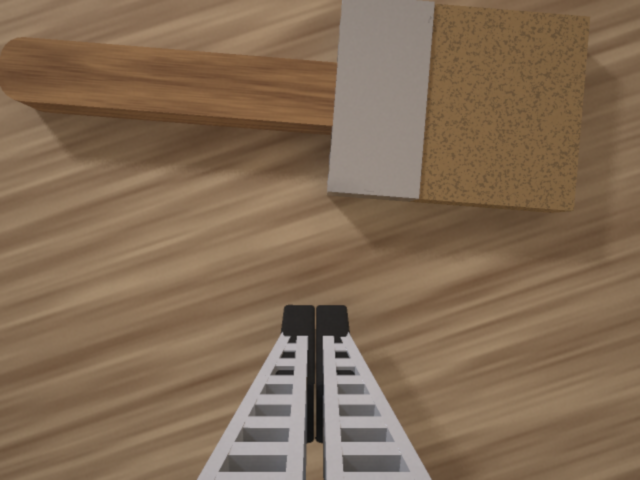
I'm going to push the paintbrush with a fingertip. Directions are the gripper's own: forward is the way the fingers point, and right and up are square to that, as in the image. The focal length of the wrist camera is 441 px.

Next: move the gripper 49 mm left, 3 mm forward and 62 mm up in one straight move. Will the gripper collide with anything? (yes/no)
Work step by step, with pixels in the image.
Path of the gripper's tip: (315, 331) to (116, 111)
Height above the table: 8 mm to 30 mm
Nothing is in the way.
Answer: no
